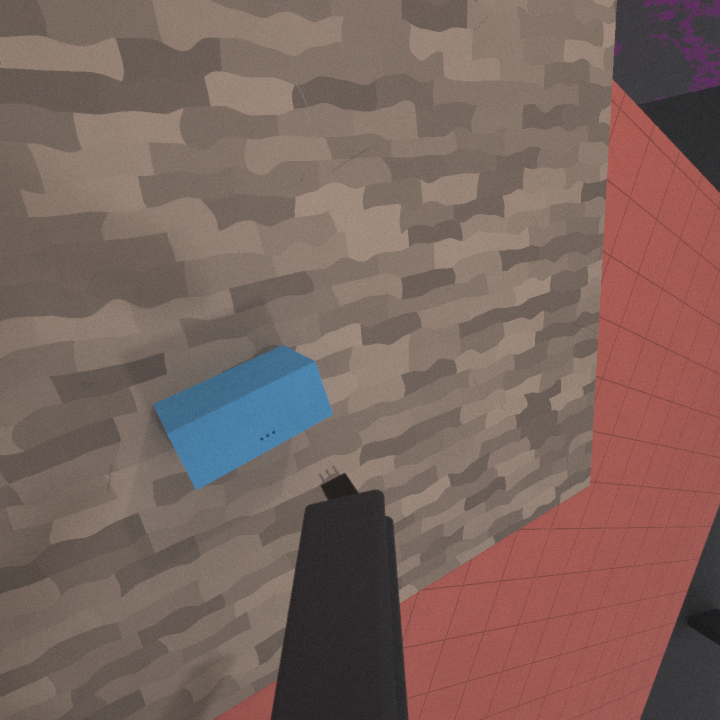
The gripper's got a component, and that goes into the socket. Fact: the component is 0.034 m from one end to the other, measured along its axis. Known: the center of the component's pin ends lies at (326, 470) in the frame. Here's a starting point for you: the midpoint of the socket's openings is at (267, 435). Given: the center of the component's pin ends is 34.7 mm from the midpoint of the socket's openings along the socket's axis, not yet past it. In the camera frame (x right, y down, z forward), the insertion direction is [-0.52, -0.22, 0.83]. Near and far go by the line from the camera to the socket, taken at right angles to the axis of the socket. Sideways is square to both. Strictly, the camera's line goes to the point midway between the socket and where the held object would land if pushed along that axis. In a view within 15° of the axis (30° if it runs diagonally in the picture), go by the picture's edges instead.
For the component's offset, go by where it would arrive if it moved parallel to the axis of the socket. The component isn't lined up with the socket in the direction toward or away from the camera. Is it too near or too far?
Too far
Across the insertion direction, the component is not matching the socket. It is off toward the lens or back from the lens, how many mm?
Back from the lens, 4.9 mm.
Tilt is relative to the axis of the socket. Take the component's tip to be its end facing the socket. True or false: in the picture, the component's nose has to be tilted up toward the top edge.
False
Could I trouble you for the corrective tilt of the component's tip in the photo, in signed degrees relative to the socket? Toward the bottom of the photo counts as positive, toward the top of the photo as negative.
+10.0°
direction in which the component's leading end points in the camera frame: [-0.42, -0.37, 0.83]
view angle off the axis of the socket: 30.0 degrees
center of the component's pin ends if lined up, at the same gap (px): (306, 474)
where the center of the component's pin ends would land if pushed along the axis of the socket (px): (285, 433)
